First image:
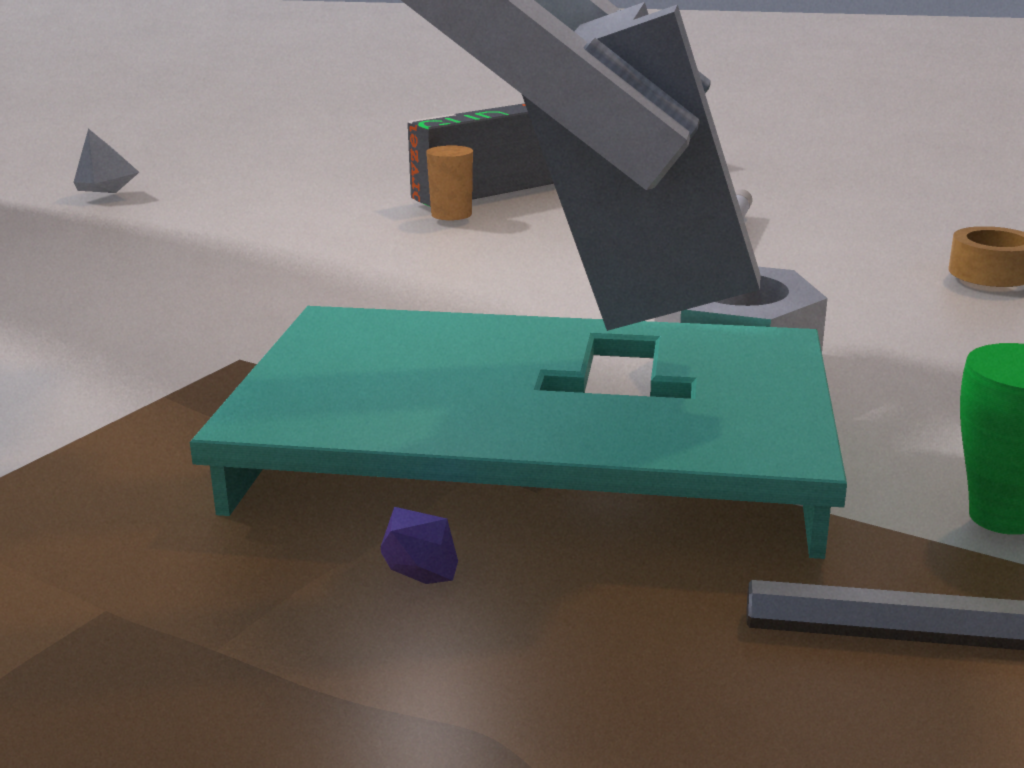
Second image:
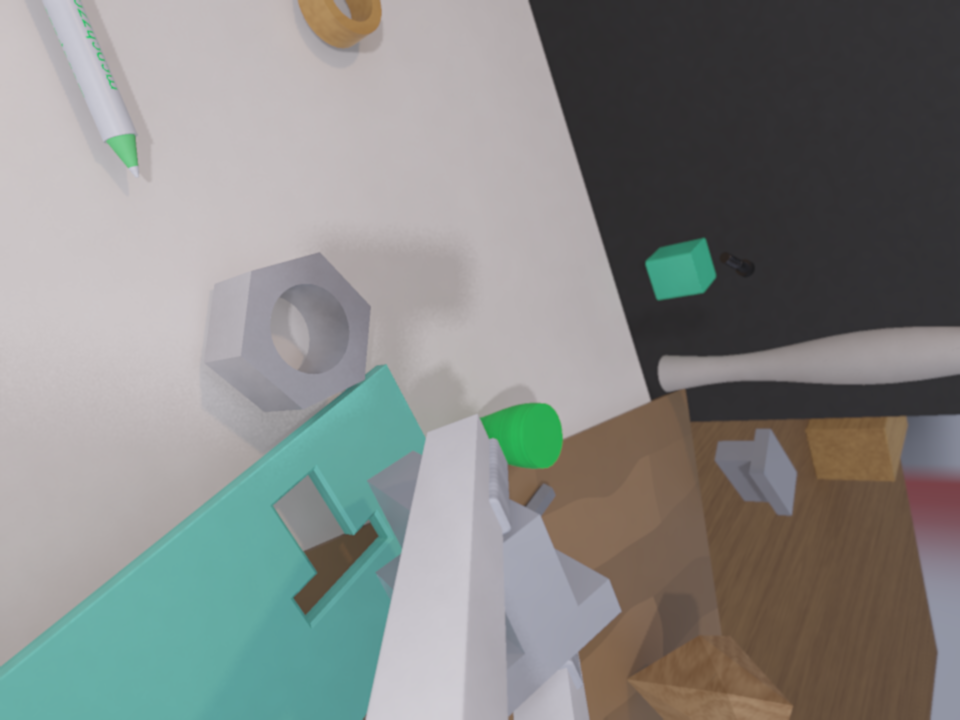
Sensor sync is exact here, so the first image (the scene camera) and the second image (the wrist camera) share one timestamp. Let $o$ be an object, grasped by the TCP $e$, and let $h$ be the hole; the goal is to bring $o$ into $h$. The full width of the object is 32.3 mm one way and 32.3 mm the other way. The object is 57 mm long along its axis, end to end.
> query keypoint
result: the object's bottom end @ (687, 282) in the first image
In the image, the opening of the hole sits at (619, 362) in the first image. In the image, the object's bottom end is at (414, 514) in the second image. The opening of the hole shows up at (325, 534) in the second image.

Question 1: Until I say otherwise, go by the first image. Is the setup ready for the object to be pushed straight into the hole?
Not yet. Swing the object's tail end 20° to the right, pivoting on its leading end. Roll it 3° anticlockwise, as seen from its tail end. Move the object 1.40 cm to the left and 0.41 cm away from the viewer. Then slide it straight in.
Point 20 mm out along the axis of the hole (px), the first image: (622, 278)
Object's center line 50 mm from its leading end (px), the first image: (613, 58)
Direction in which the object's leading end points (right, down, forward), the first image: [0.35, 0.87, 0.34]
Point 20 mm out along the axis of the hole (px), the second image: (371, 541)
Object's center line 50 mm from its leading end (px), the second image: (520, 588)
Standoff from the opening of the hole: 2.10 cm
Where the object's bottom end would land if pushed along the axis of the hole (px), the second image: (366, 509)
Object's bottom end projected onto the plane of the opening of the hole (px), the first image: (682, 372)

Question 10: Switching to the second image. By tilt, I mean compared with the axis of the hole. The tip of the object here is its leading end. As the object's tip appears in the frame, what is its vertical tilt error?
Tip tilted up
